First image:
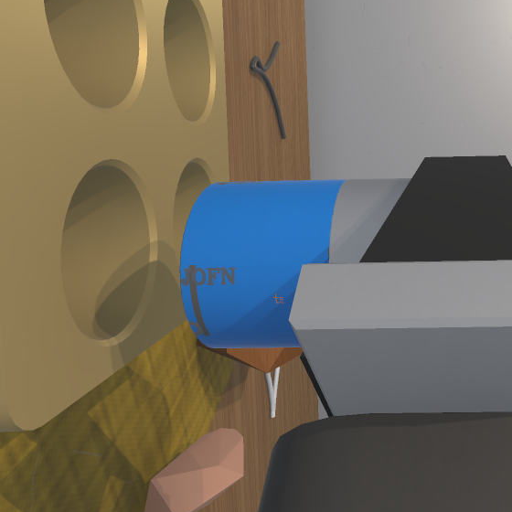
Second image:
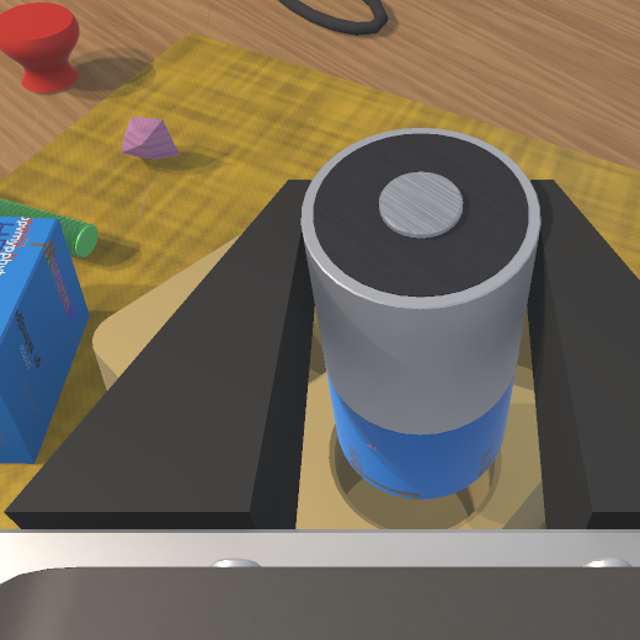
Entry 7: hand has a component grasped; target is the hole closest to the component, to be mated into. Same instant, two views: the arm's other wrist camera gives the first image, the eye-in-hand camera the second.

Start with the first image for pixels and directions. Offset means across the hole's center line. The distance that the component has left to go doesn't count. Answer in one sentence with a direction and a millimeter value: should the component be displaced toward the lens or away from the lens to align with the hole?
It should be displaced 3.4 mm away from the lens.
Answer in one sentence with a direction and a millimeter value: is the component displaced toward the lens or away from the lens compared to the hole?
It is displaced 3.4 mm toward the lens.
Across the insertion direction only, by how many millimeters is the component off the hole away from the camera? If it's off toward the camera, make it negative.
-3.4 mm
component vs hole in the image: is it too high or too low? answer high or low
low
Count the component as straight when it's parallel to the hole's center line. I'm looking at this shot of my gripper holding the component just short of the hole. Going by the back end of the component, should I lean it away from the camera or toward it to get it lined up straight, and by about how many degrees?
Away from the camera, 7°
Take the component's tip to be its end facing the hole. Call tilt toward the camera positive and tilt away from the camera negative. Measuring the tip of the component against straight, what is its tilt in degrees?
-7°
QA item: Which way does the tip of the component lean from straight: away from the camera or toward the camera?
The tip leans 7° away from the camera.
